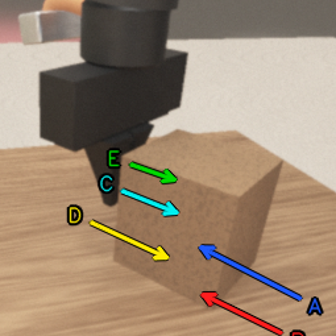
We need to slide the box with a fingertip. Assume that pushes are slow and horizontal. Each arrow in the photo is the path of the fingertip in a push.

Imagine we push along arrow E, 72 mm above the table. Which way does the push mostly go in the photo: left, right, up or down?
right

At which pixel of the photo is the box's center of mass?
(193, 212)

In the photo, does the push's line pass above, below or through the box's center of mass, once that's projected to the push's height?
Through it

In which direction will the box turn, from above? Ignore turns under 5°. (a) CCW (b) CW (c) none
c
